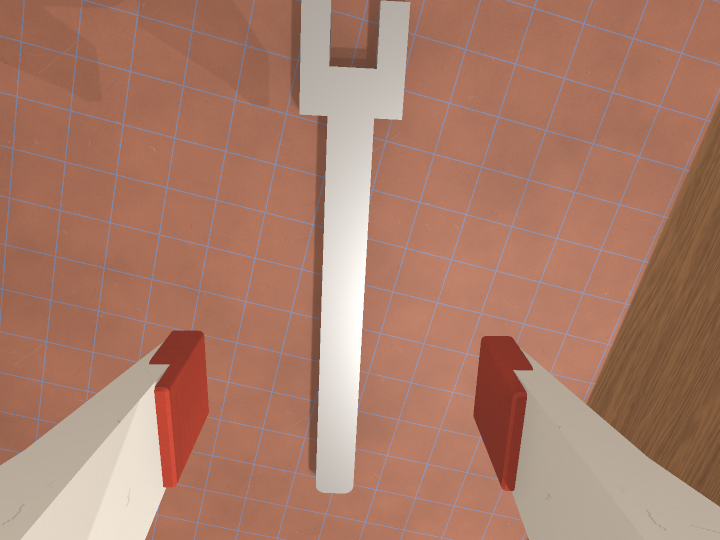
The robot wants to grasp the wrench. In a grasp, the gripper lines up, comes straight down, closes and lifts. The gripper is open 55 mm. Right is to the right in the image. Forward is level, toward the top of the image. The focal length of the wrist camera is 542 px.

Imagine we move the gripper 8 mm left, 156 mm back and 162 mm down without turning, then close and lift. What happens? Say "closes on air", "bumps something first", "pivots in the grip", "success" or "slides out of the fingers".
pivots in the grip
